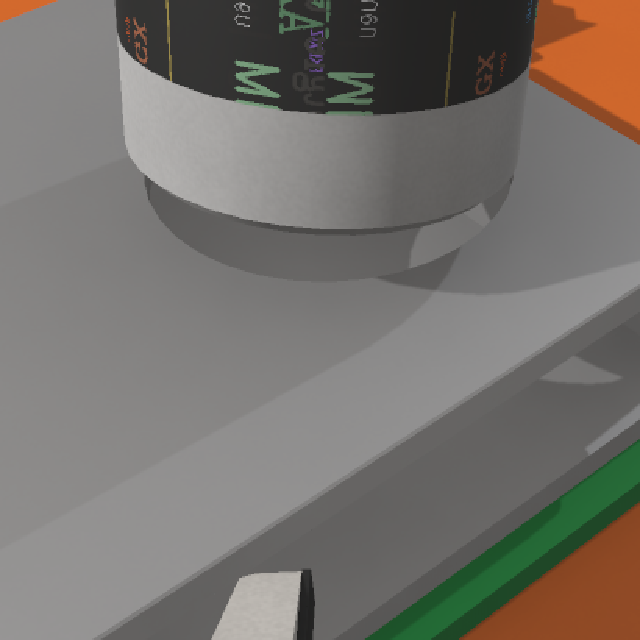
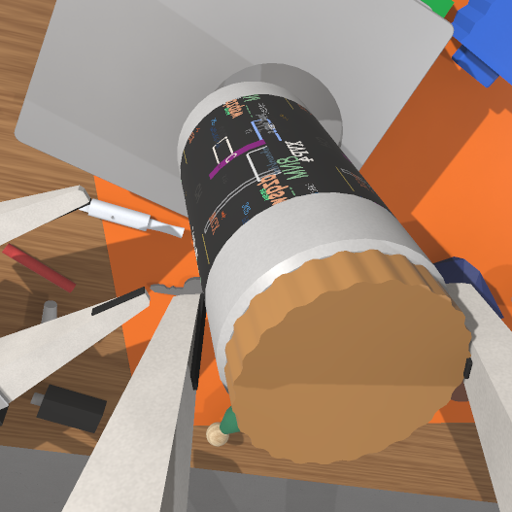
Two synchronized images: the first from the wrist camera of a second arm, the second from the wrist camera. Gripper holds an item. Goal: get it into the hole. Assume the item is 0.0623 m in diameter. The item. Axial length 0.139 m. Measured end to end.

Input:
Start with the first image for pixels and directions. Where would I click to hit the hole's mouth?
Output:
(330, 160)

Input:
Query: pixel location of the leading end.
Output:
(324, 149)

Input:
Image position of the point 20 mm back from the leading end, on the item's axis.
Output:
(327, 25)

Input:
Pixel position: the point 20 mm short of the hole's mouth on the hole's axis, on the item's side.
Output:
(324, 56)

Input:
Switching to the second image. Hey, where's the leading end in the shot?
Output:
(249, 151)

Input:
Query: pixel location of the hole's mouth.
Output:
(272, 134)

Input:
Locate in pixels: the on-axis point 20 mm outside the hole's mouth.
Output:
(272, 153)

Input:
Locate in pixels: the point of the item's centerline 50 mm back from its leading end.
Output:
(274, 205)

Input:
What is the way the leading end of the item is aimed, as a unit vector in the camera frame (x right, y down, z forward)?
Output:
[-0.23, -0.53, 0.82]

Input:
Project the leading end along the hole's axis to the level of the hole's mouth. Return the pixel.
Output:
(249, 142)

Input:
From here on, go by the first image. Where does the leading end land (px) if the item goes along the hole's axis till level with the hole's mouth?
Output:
(327, 199)

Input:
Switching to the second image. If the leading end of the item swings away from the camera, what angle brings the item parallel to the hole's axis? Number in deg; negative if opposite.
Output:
-0.5

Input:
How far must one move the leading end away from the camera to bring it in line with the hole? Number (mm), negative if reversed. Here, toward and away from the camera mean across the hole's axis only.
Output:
-3.9

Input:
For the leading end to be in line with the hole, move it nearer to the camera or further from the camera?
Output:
Nearer

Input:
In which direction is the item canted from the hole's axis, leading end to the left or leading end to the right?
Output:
Left

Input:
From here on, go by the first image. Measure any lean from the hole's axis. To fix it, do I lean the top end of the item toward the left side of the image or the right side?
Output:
Left side

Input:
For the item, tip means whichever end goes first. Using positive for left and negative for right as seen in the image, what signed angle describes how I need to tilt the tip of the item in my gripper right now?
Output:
-4.7°
